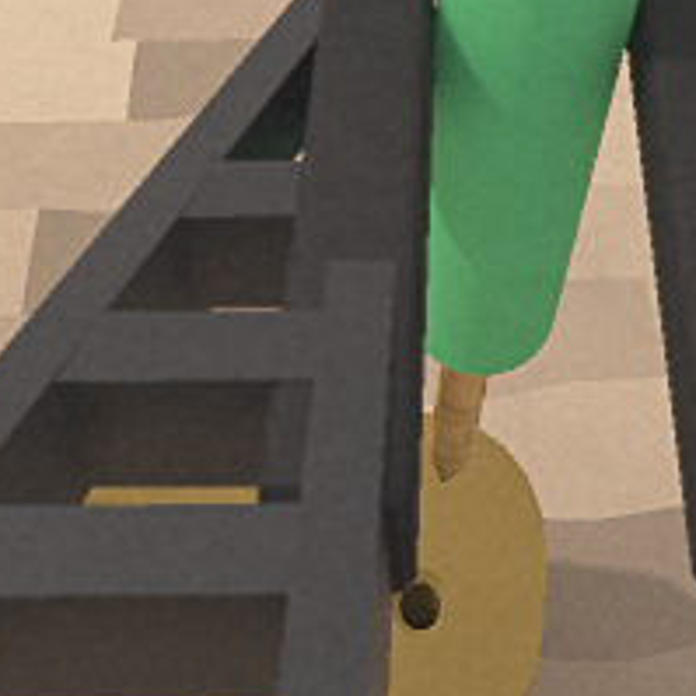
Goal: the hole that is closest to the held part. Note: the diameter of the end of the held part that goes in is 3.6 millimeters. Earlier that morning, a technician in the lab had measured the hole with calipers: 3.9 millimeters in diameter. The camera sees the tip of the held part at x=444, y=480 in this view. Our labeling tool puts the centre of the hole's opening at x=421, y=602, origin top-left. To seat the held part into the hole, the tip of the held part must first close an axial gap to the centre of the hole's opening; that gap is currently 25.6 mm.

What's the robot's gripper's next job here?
It's lined up and straight, so push it straight in.

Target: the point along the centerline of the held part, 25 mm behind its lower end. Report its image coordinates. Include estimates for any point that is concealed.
x=474, y=320

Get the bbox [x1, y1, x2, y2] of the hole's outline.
[400, 578, 441, 626]
